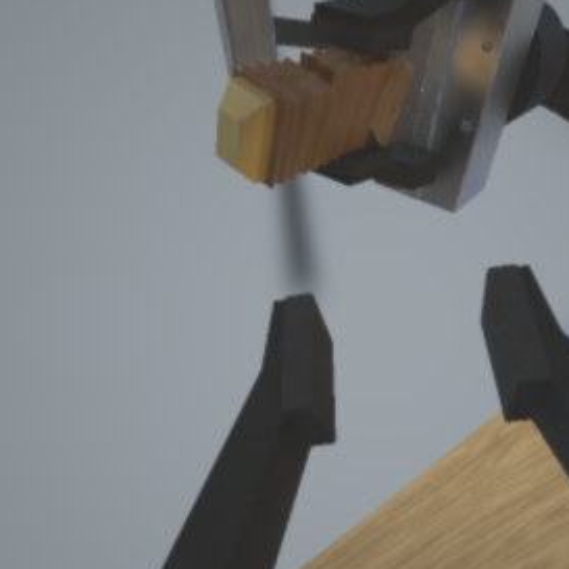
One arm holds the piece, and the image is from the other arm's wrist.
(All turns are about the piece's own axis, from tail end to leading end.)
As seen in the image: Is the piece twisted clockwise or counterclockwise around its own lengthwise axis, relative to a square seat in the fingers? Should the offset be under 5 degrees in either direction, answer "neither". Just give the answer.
clockwise

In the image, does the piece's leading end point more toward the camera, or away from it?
toward

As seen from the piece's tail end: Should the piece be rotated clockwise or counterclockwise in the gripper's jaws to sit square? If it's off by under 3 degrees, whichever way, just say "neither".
clockwise
